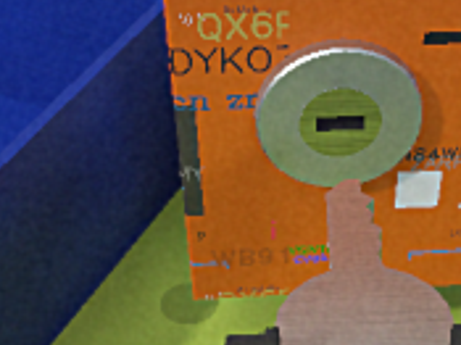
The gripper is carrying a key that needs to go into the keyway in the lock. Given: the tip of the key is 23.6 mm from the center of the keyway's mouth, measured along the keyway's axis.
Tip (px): (351, 186)
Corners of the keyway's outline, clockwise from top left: (316, 117), (365, 115), (364, 129), (316, 131)
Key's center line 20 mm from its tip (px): (359, 280)
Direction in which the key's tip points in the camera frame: [-0.06, -0.74, 0.67]
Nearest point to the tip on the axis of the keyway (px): (359, 220)
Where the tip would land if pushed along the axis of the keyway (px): (333, 88)

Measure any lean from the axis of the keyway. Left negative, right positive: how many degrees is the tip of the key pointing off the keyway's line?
4°

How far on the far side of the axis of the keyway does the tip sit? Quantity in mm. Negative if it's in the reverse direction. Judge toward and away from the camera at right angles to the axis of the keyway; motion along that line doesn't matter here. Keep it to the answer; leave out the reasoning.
-6.9

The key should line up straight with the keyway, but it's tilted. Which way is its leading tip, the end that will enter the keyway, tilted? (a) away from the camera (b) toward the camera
a

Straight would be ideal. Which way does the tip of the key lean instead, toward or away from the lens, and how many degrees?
Away from the lens, 3°

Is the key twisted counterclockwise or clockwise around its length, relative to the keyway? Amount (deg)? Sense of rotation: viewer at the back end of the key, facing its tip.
3° counterclockwise
